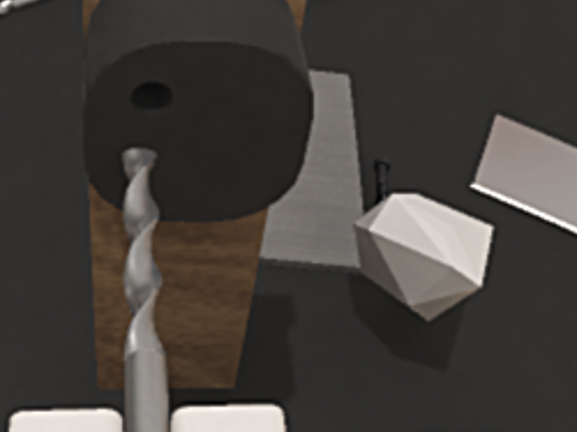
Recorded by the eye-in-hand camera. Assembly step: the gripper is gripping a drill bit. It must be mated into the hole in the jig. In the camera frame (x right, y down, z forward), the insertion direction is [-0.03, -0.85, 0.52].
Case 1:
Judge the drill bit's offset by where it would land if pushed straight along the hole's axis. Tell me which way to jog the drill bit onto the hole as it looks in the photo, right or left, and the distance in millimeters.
Right, 1.7 millimeters
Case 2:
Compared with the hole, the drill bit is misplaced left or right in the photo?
Left
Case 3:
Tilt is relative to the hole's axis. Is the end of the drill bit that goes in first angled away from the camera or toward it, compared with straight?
away
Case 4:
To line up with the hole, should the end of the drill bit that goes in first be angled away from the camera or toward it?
toward
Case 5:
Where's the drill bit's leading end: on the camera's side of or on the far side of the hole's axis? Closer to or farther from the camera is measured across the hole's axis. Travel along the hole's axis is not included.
Far side
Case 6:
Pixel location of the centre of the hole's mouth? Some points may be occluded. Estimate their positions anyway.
(151, 98)
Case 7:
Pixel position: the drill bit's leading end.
(140, 154)
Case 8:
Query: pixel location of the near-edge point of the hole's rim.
(151, 81)
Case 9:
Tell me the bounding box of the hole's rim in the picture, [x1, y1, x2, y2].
[130, 81, 173, 113]
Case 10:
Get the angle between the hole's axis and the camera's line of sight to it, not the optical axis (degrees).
39°
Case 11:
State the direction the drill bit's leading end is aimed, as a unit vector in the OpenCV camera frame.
[-0.03, -0.81, 0.58]
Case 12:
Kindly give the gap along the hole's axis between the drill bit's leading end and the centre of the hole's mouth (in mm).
7.9 mm
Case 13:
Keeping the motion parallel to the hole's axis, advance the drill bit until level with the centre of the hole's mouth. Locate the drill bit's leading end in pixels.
(139, 113)
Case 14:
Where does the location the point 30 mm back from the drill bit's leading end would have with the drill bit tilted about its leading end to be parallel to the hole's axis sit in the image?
(144, 353)
